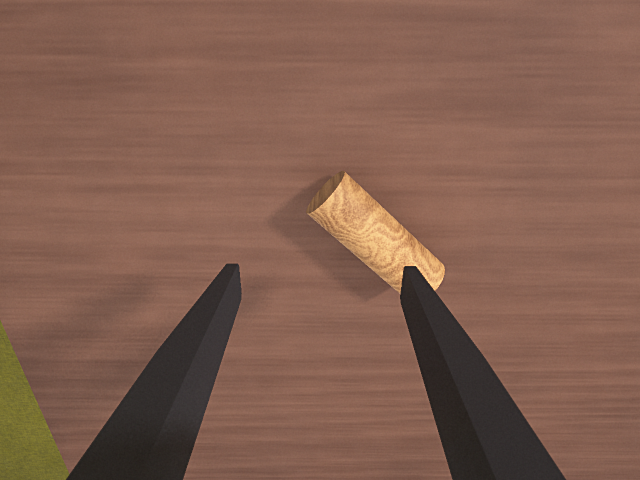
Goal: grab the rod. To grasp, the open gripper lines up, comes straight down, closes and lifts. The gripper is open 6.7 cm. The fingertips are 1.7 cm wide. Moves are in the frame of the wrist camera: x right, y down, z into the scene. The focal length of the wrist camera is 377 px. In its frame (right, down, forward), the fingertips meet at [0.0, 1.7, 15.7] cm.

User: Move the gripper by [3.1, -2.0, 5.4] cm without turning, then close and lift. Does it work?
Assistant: Yes

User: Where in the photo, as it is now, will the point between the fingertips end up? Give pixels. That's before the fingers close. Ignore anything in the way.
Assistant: [375, 234]

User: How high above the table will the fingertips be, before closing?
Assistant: 0.8 cm

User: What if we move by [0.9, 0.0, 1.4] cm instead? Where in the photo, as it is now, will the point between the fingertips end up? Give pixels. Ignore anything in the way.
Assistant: [339, 277]

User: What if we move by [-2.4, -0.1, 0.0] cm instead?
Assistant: [262, 278]

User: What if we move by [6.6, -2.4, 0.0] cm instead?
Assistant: [478, 224]

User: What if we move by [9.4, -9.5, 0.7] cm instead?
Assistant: [537, 60]

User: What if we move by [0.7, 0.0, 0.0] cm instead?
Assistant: [337, 281]

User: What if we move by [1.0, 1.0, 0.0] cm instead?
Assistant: [346, 305]

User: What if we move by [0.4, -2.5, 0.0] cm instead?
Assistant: [329, 221]
